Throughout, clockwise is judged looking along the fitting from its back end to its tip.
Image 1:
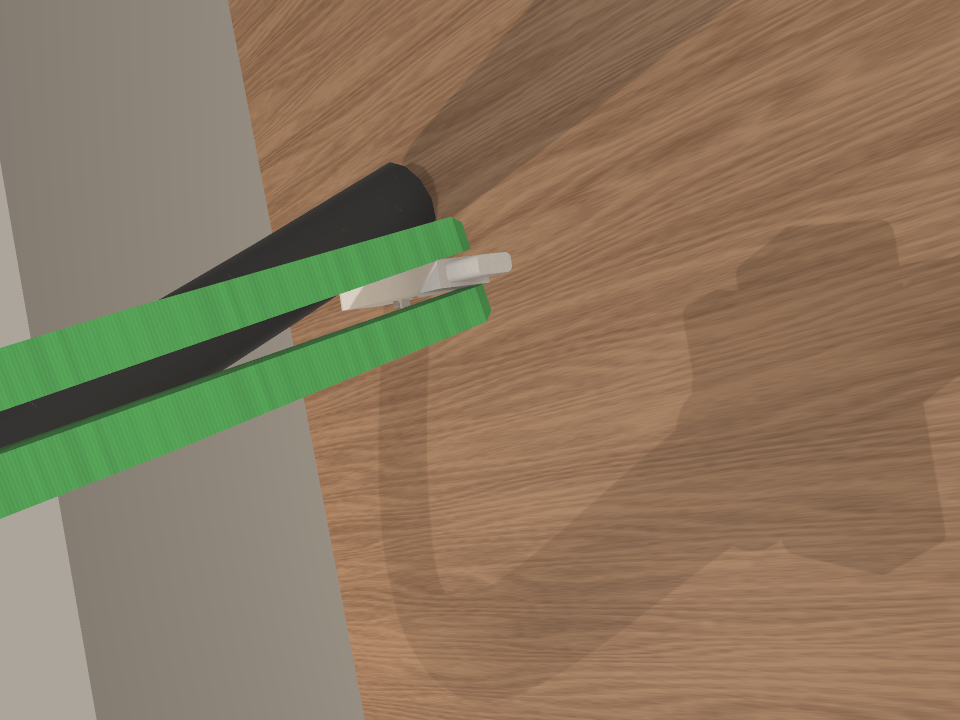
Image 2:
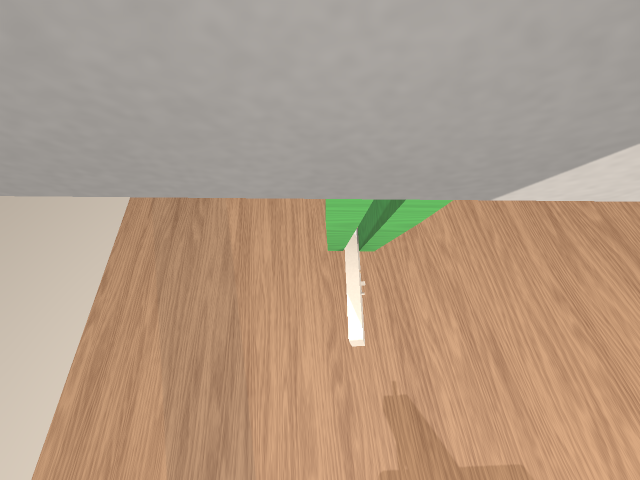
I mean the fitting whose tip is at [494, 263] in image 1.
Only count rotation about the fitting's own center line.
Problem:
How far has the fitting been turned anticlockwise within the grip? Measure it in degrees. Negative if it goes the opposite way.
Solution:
12
